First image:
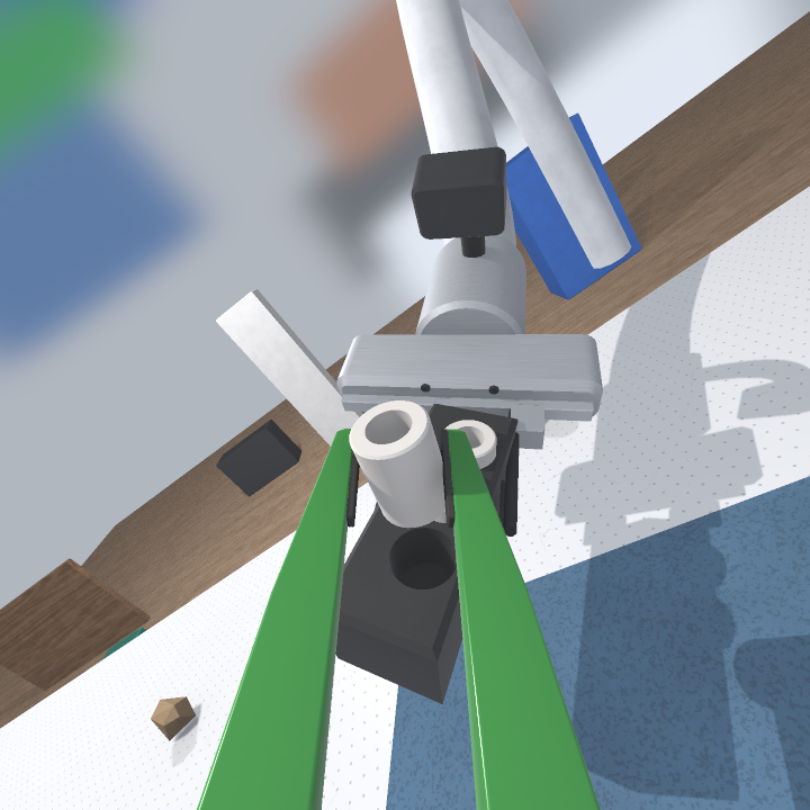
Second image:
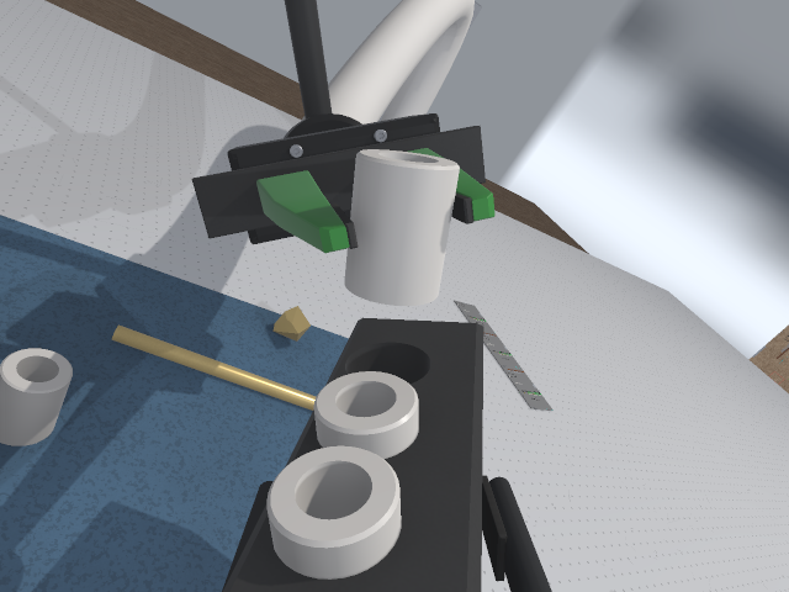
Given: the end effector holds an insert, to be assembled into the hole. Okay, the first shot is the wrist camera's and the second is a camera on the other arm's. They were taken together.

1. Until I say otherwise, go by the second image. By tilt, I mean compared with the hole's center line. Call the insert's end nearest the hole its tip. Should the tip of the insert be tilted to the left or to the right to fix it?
The tip should be tilted to the right.

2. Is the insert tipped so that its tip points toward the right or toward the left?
Its tip points toward the left.

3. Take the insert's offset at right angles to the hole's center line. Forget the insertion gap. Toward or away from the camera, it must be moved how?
Away from the camera

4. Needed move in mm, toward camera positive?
-5.6 mm

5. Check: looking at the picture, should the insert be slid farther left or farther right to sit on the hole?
Farther left

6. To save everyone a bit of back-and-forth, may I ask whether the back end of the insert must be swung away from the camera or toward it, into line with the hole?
Toward
